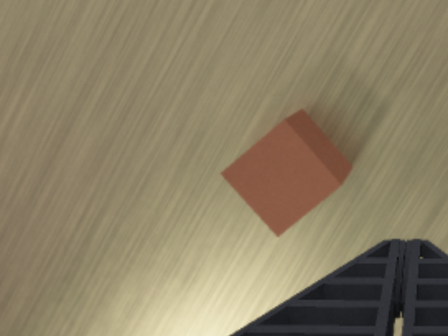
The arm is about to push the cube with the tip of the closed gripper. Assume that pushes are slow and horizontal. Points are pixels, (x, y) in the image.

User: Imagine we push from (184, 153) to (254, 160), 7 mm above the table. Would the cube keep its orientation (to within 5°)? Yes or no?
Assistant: Yes
